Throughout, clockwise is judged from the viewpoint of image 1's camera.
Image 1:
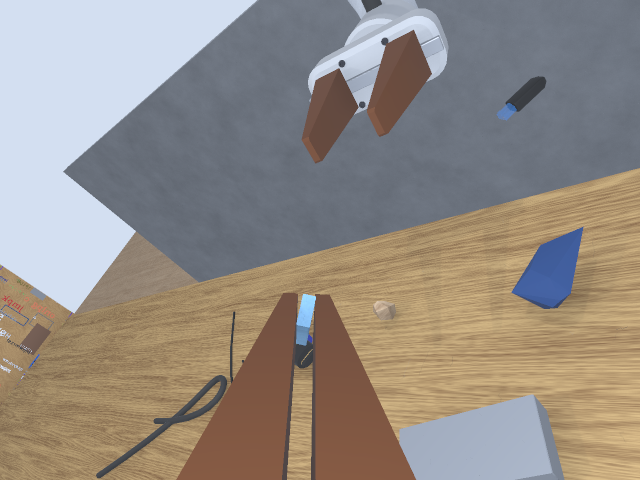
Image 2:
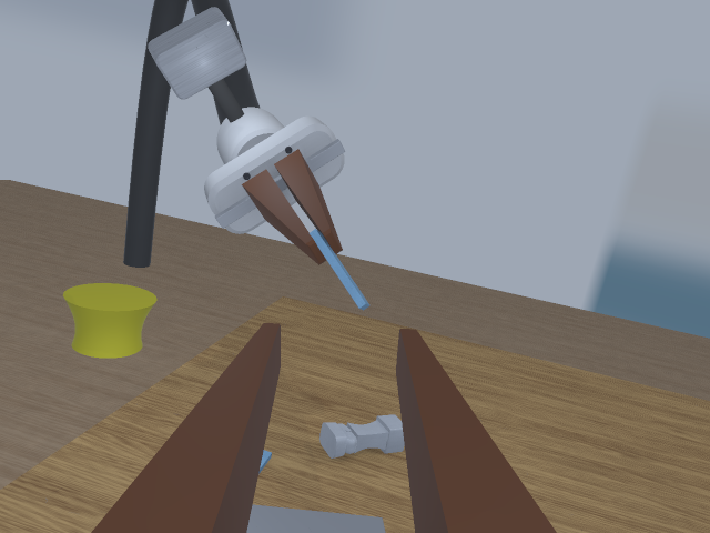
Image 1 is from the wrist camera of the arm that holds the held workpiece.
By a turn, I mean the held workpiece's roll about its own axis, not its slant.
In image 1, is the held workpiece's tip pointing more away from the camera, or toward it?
Away

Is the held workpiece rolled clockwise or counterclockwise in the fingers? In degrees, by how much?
Clockwise, 10°

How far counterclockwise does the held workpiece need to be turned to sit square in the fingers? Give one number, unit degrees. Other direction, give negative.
10
